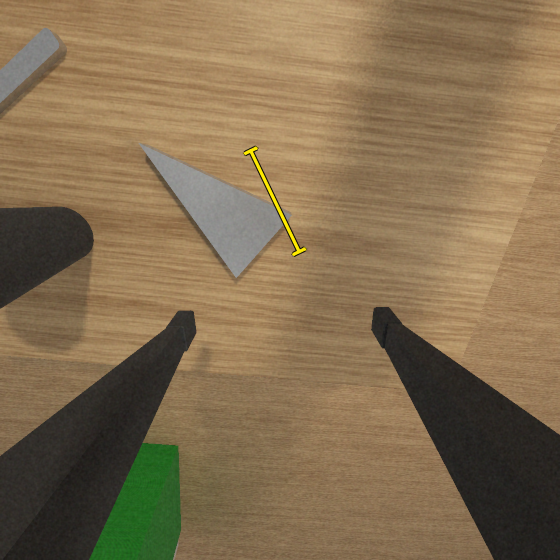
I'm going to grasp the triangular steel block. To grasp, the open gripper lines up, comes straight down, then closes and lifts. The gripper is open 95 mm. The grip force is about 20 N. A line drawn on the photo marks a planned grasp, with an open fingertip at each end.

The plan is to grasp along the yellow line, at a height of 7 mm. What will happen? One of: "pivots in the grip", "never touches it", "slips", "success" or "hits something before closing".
slips
